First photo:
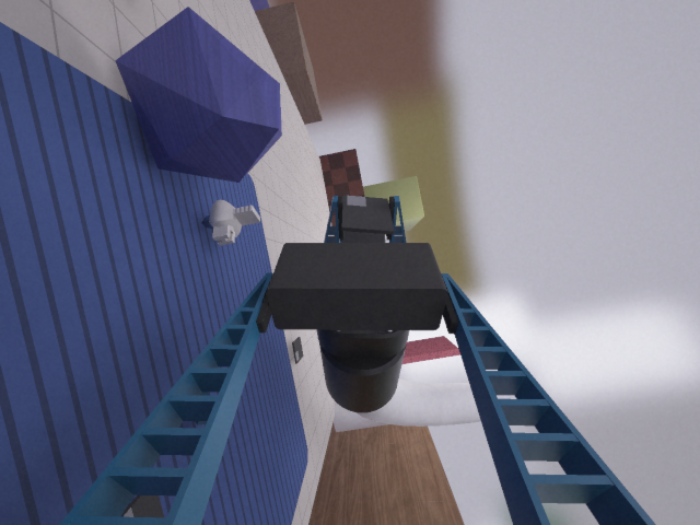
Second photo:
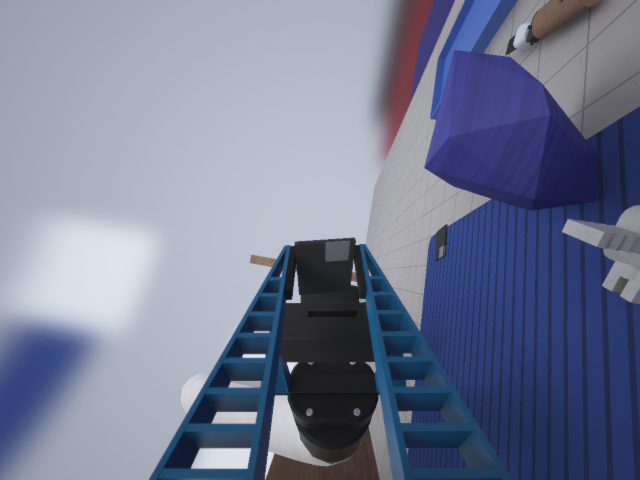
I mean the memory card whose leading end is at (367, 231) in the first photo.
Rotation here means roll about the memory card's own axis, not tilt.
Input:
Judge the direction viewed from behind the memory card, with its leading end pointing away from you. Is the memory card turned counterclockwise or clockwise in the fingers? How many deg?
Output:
counterclockwise, 5.7°
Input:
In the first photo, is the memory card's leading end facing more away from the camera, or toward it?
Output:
toward
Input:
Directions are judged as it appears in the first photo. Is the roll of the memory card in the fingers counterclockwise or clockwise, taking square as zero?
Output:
clockwise
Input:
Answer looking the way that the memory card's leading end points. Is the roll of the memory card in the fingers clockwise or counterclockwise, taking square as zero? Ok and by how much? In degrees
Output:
counterclockwise, 5.7°
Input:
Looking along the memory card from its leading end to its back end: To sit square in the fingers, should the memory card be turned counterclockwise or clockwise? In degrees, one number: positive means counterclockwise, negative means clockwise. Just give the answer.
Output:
5.7
